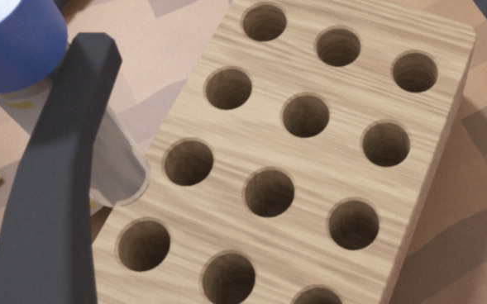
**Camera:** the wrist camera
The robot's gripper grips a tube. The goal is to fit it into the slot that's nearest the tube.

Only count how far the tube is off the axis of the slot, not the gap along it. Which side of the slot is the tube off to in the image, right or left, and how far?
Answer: Right, 7.0 mm
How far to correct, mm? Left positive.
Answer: 7.0 mm
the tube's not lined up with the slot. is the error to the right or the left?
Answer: to the right
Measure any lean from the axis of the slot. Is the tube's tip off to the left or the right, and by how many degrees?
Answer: The left, 4°
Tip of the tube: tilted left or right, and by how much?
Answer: Left by 4°
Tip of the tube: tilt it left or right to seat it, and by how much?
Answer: Right by 4°
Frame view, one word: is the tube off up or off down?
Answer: up
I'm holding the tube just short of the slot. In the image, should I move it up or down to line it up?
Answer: down
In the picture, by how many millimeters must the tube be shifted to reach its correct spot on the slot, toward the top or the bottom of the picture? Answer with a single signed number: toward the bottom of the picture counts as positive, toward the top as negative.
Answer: +3.7 mm
